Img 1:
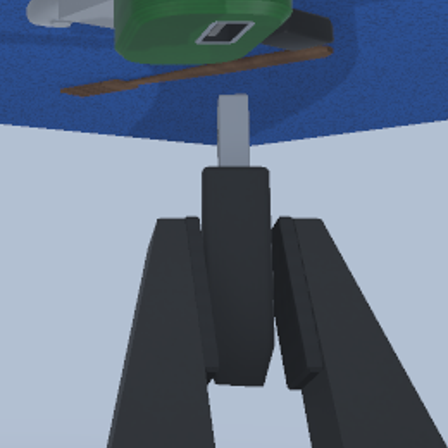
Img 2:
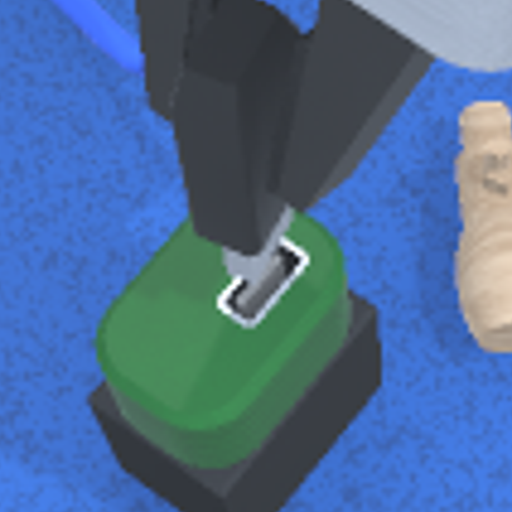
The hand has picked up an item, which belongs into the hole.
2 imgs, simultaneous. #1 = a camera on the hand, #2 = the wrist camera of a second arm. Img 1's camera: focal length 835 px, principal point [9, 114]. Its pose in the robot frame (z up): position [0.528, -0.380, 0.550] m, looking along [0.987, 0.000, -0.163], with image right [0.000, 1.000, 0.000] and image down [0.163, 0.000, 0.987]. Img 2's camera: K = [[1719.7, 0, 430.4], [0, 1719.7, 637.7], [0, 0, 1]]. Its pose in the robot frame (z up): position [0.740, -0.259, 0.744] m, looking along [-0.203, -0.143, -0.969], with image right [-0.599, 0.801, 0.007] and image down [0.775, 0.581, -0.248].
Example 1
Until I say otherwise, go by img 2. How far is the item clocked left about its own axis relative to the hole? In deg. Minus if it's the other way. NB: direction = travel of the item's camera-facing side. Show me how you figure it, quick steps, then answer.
Across its tip, its midline runs from [245, 239] to [275, 251]
Matched to the hole, that would run from [247, 237] to [273, 254]
So it's rolled about 12° right
So: -12
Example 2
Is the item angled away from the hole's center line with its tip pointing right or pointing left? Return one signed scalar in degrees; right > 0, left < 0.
-2
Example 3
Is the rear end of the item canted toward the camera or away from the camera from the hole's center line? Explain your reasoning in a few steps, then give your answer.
If it were straight, the item would be seen about 28° from end-on
It's seen about 32° from end-on
Its rear end leans 32 - 28 = 4° away from the camera, so its tip points toward the camera
So: Away
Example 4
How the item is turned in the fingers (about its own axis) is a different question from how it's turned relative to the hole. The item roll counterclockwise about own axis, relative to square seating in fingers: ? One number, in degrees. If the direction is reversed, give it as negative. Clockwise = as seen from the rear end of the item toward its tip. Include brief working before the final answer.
Across its tip, its midline runs from [245, 239] to [275, 251]
Square in the fingers, that would run from [247, 237] to [273, 254]
So it's rolled about 12° counterclockwise
So: 12
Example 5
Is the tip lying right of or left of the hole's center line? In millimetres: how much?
0.6 mm right
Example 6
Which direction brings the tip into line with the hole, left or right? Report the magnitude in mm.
0.6 mm left
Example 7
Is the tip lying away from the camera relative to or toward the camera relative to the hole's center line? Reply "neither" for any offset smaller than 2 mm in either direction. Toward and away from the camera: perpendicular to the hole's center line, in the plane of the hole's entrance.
neither
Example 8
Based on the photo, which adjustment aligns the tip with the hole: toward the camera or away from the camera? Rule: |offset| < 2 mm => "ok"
ok
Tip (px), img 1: [231, 103]
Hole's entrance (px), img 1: [223, 33]
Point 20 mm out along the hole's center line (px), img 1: [228, 152]
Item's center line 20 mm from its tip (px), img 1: [234, 225]
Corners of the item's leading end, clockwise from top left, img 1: [218, 94], [248, 93], [243, 112], [216, 112]
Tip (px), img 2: [260, 245]
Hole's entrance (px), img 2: [263, 281]
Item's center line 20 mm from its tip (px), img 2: [248, 160]
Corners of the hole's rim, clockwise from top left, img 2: [276, 239], [304, 259], [250, 323], [221, 303]
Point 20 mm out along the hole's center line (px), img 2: [250, 214]
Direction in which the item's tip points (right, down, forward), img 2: [-0.02, 0.33, 0.94]
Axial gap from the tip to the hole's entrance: 11.9 mm
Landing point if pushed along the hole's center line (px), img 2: [267, 284]
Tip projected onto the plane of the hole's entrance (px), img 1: [228, 33]
